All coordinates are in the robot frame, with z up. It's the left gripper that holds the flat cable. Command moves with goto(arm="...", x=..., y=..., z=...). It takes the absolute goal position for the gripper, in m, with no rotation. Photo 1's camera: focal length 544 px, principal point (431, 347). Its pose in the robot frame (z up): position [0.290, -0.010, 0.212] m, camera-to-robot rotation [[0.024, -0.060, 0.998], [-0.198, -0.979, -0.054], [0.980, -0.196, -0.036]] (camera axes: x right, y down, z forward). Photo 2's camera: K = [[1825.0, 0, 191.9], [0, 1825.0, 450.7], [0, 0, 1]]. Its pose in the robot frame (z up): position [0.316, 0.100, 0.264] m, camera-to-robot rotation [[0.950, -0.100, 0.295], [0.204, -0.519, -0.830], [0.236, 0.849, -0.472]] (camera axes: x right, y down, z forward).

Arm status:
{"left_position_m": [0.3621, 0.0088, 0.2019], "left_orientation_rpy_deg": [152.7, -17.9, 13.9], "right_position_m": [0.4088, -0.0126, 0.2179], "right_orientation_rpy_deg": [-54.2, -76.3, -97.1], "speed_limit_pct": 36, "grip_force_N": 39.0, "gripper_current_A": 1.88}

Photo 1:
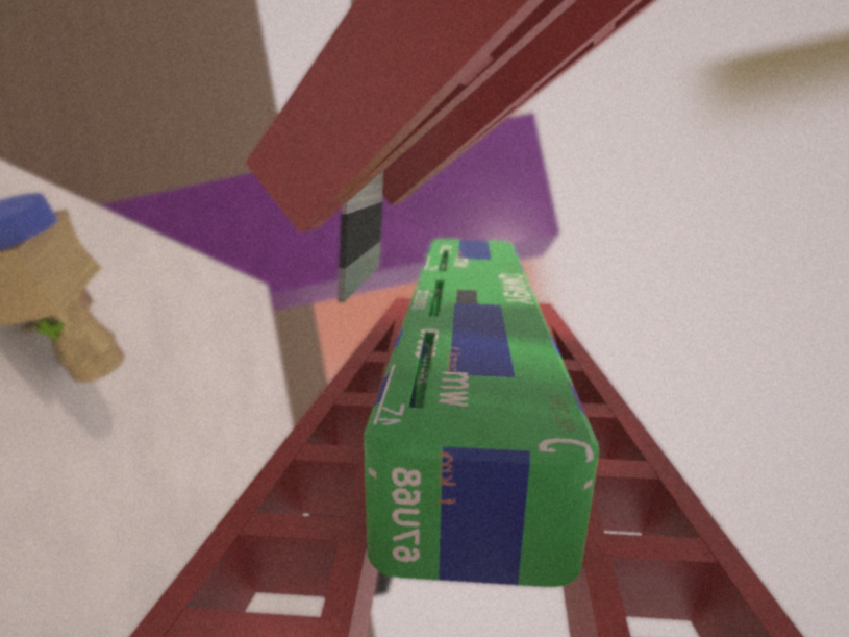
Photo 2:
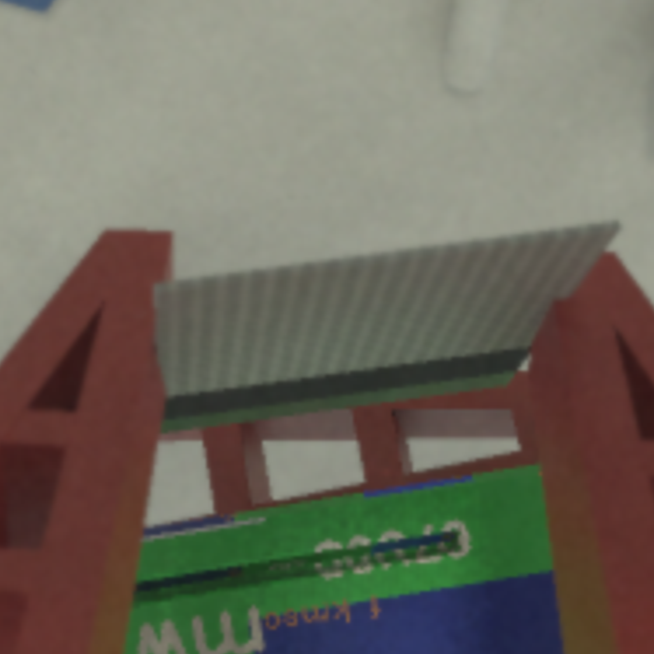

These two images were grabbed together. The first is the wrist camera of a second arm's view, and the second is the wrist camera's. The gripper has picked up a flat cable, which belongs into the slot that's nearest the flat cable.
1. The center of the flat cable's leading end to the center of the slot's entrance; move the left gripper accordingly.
goto(arm="left", x=0.3603, y=-0.0036, z=0.2082)
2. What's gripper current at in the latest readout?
1.88 A
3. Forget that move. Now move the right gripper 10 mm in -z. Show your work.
Now at [0.4088, -0.0126, 0.2179]
Move by [0.0000, 0.0000, -0.0100]
x: 0.4088 + 0.0000 = 0.4088
y: -0.0126 + 0.0000 = -0.0126
z: 0.2179 - 0.0100 = 0.2079
Answer: goto(arm="right", x=0.4088, y=-0.0126, z=0.2079)
